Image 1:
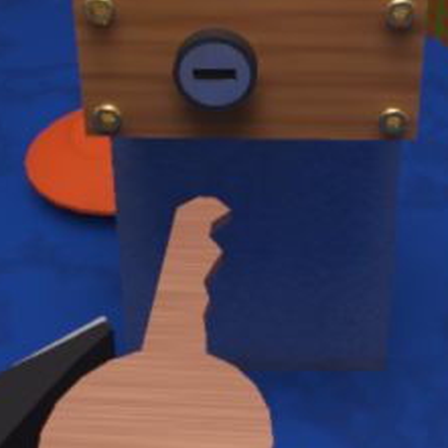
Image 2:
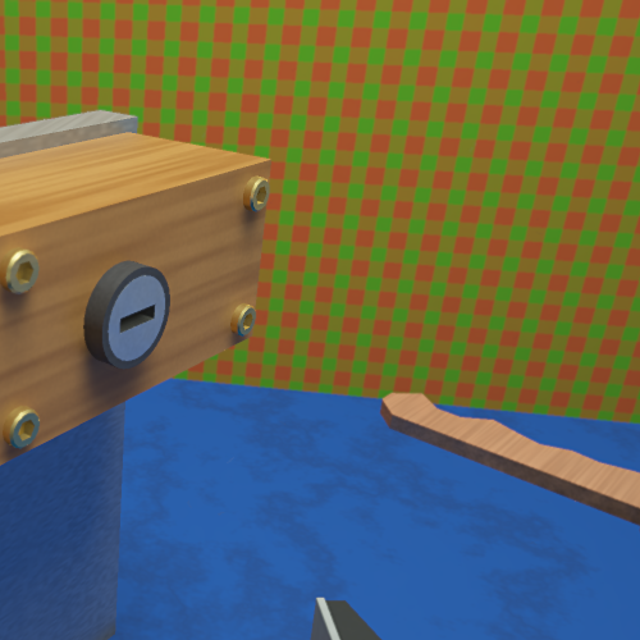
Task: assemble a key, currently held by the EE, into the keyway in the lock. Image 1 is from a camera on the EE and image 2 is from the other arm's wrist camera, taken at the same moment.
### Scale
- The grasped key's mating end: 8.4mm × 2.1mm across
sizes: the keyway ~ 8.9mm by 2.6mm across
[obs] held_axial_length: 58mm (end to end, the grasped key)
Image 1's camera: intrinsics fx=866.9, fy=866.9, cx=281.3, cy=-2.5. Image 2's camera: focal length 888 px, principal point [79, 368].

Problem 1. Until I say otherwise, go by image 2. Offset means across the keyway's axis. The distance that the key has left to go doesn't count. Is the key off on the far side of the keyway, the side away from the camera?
Yes

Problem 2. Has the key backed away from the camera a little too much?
Yes

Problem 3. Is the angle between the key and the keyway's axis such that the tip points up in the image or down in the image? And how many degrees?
1° up
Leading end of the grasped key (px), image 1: [206, 202]
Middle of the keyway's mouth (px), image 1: [214, 74]
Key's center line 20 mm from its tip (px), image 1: [188, 290]
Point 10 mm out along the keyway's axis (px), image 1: [210, 99]
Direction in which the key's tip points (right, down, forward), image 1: [0.04, -0.39, 0.92]
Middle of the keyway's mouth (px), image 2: [137, 318]
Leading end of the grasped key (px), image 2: [385, 403]
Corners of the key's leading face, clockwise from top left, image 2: [382, 399], [391, 393], [388, 407], [379, 413]
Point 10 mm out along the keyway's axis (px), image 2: [186, 336]
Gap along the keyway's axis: 42.2 mm
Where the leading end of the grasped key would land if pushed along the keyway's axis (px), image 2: [144, 318]
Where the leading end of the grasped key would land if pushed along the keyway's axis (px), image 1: [223, 76]

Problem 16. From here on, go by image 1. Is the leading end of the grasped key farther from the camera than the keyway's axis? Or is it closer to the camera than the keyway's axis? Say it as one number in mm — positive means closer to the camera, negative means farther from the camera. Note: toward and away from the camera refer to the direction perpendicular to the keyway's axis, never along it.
-0.2
